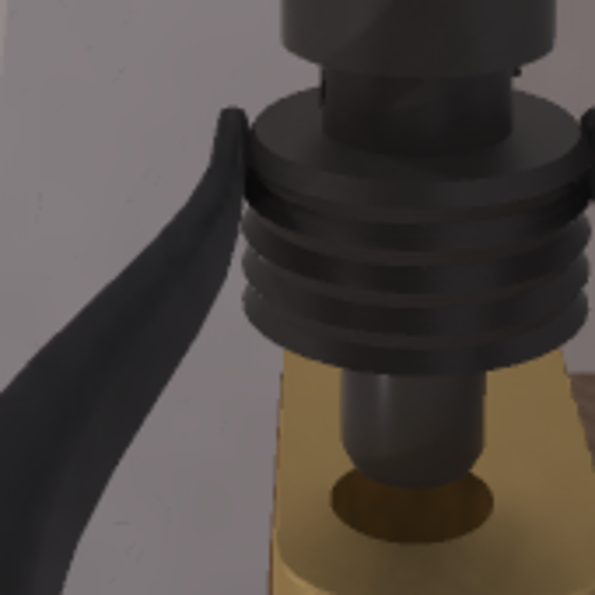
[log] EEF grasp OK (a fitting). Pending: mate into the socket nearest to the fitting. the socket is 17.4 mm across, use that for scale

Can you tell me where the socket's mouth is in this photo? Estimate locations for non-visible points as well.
(411, 498)
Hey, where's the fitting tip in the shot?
(412, 455)
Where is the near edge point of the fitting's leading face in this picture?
(412, 488)
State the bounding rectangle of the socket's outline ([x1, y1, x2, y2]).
[330, 457, 493, 543]
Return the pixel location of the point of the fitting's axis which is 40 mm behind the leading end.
(416, 99)
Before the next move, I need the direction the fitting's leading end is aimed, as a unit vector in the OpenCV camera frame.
[0.00, 0.98, 0.22]
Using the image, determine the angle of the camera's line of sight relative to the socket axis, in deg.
60°
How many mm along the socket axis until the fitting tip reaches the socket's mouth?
3.9 mm
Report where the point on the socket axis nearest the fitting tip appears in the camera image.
(412, 465)
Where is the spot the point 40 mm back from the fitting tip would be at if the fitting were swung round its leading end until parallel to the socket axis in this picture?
(416, 99)
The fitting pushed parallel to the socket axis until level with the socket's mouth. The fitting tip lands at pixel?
(412, 488)
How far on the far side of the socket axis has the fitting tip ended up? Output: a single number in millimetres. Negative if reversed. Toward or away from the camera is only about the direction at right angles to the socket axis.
2.0
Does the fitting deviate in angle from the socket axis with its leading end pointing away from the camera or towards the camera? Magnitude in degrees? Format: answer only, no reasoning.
0°
